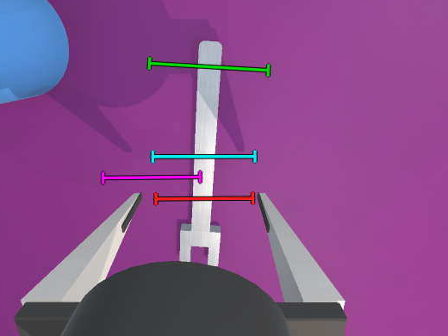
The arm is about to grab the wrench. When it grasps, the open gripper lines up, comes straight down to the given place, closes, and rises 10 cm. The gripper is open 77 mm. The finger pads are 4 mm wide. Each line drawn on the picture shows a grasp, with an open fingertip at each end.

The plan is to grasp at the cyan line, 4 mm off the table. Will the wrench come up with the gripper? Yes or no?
Yes
